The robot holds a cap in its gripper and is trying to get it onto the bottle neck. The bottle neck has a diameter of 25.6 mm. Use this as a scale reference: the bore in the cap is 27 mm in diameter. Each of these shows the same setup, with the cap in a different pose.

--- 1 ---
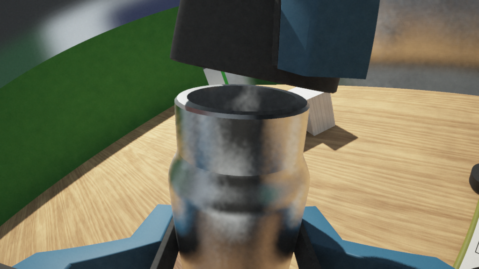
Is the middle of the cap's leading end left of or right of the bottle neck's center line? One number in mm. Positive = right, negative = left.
2
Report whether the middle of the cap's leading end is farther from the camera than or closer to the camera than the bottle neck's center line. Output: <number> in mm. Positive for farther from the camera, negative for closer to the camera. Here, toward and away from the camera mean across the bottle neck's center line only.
1
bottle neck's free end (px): (242, 95)
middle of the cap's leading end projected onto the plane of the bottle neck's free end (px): (252, 94)

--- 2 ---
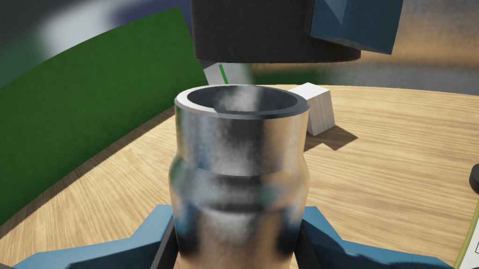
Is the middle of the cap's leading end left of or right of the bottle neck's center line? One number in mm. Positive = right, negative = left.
6
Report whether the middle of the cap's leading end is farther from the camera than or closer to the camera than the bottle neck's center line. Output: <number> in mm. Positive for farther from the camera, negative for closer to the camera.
3
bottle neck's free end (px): (242, 95)
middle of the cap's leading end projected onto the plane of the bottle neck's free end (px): (274, 94)

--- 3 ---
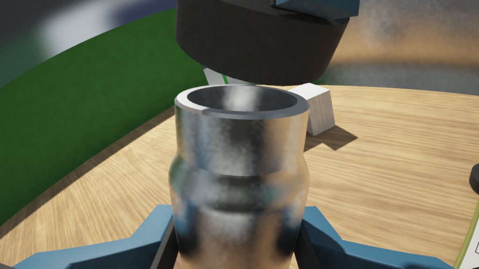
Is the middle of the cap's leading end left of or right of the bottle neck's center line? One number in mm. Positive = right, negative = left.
2
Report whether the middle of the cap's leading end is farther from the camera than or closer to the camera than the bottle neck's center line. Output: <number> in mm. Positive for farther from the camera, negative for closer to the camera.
6
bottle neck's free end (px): (242, 95)
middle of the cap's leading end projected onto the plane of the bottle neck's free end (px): (251, 90)
